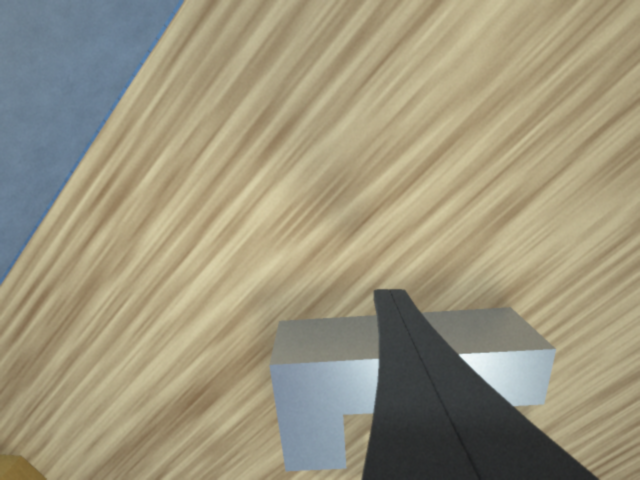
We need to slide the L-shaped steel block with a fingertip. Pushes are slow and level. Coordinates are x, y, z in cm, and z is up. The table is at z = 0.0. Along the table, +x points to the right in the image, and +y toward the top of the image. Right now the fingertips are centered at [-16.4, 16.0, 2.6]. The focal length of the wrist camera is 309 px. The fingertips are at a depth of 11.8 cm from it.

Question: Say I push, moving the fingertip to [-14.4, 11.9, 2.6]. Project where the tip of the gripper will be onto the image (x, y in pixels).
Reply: [427, 379]

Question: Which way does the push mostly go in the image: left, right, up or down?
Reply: down

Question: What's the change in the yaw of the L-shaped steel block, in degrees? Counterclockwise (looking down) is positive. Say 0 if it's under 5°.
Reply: -16

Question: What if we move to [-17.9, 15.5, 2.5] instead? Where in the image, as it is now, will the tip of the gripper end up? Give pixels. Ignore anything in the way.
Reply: [347, 303]
